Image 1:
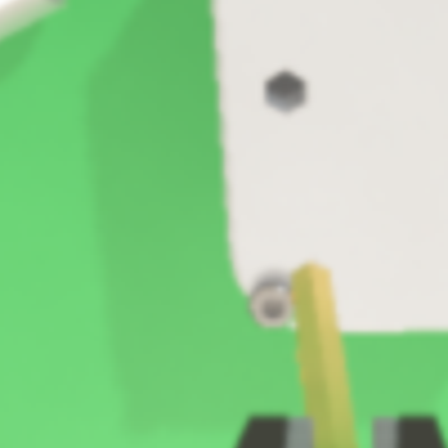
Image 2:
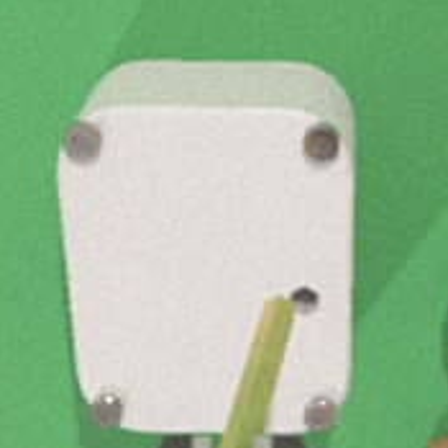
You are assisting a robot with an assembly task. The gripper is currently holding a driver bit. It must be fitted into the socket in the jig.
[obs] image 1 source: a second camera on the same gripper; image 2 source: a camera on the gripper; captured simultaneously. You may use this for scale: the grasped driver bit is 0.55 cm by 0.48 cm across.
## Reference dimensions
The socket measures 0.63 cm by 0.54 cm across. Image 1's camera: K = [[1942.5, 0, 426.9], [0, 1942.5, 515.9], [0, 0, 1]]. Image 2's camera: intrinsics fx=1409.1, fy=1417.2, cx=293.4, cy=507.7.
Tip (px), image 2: (279, 309)
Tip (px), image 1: (310, 279)
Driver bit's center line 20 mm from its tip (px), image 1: (321, 361)
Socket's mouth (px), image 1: (285, 92)
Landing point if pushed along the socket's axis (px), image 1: (310, 178)
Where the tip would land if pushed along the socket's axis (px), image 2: (289, 239)
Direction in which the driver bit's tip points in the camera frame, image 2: [0.11, -0.53, 0.84]
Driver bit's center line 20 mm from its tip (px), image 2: (264, 363)
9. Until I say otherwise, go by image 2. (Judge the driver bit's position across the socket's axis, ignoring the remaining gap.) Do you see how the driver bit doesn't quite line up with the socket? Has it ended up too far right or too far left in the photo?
It's ended up too far left.
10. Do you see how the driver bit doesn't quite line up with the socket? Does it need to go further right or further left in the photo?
It needs to go further right.
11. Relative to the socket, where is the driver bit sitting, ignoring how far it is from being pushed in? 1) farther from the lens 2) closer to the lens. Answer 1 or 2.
2
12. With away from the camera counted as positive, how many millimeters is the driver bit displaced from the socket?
-11.7 mm
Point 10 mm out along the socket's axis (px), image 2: (302, 324)
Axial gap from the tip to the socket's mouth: 30.0 mm
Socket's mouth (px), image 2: (304, 301)
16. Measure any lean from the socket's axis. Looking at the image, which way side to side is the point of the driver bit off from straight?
Right
